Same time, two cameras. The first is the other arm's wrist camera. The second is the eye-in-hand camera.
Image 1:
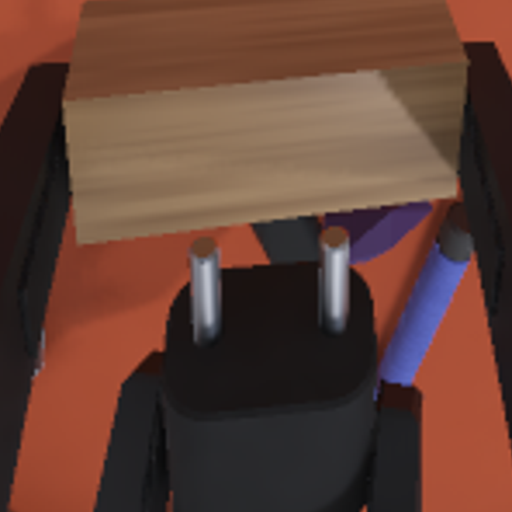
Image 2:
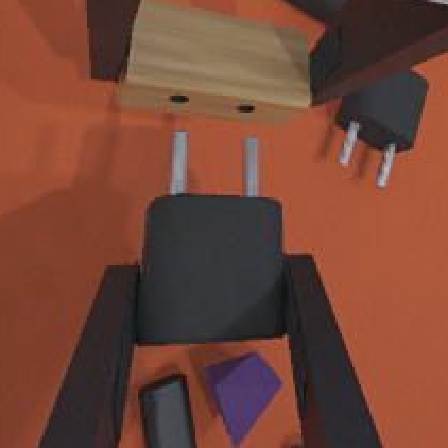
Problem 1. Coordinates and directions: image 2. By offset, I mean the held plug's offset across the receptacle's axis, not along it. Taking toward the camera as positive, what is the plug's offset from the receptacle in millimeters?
1.7 mm

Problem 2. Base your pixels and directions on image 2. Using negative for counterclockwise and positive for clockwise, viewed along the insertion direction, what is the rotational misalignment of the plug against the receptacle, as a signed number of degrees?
-4°

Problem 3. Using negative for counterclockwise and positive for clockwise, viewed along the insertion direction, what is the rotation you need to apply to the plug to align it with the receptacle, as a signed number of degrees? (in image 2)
+4°

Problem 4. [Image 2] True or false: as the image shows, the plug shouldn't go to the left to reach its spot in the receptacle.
False

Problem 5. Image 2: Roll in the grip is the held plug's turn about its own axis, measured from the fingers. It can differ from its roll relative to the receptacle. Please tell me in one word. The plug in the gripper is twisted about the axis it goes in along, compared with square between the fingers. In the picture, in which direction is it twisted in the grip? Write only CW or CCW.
CW

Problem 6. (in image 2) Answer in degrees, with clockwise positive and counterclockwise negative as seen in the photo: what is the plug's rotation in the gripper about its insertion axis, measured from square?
+14°
